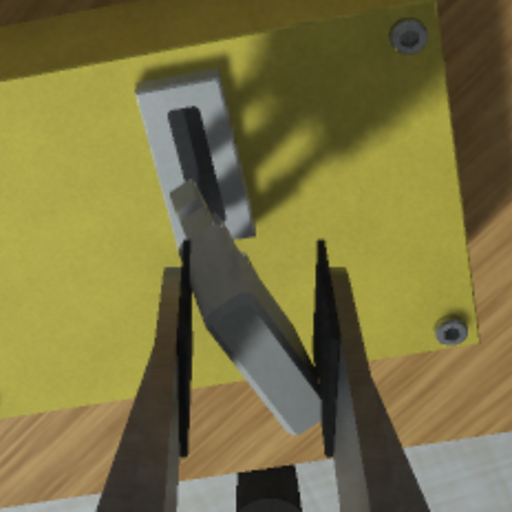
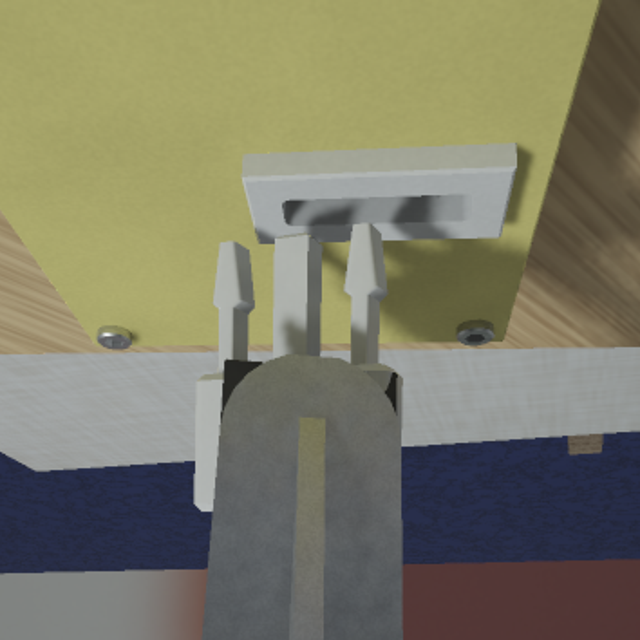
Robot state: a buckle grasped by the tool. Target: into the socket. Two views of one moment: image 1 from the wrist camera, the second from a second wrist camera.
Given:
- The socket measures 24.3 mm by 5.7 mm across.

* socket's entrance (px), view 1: (197, 168)
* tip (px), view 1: (210, 227)
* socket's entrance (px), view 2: (376, 210)
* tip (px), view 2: (298, 238)
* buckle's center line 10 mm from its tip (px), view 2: (297, 316)
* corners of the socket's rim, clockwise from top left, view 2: (280, 200), (475, 193), (470, 220), (285, 226)
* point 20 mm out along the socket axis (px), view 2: (373, 353)
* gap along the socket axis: 3.6 mm
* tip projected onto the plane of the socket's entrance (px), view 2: (299, 214)
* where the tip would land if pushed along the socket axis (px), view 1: (210, 214)

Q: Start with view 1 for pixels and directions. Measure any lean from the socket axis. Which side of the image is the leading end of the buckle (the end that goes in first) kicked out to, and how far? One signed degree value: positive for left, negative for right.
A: 15°

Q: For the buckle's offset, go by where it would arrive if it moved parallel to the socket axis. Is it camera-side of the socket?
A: No.

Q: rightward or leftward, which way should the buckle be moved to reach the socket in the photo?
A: leftward

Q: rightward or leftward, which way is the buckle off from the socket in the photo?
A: rightward

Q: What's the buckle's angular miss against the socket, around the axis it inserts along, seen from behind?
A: 18 degrees counterclockwise

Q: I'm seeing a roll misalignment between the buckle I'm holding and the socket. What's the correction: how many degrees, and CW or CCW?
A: 18° CW

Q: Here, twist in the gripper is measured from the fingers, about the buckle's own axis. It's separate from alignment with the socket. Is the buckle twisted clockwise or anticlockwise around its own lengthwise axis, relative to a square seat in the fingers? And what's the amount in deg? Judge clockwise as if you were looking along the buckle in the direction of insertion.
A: anticlockwise, 30 deg

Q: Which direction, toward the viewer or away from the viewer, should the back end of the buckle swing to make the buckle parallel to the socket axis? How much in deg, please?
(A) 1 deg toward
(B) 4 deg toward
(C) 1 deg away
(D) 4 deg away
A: D

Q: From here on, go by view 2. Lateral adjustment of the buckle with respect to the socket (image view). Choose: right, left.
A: Right
